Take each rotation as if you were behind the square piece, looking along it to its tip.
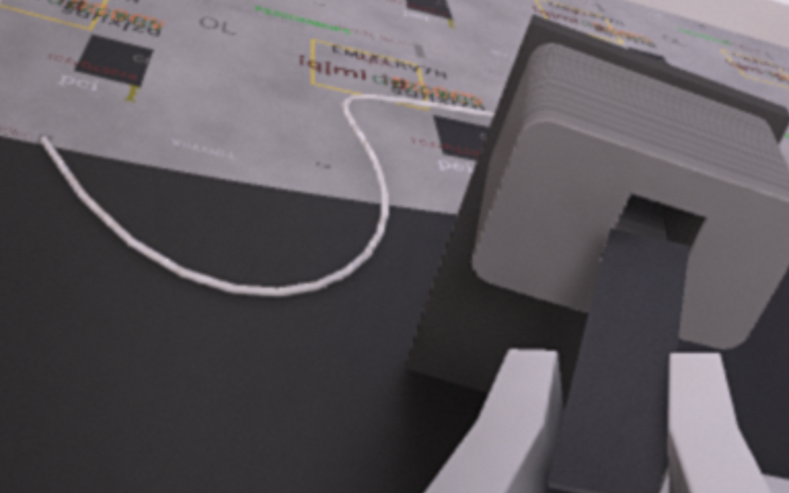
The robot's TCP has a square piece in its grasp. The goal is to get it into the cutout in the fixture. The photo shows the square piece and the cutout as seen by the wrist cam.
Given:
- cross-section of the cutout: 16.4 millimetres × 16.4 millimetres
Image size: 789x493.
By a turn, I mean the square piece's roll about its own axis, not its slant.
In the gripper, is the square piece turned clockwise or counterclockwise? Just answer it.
Clockwise
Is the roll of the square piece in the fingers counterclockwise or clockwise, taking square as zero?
Clockwise
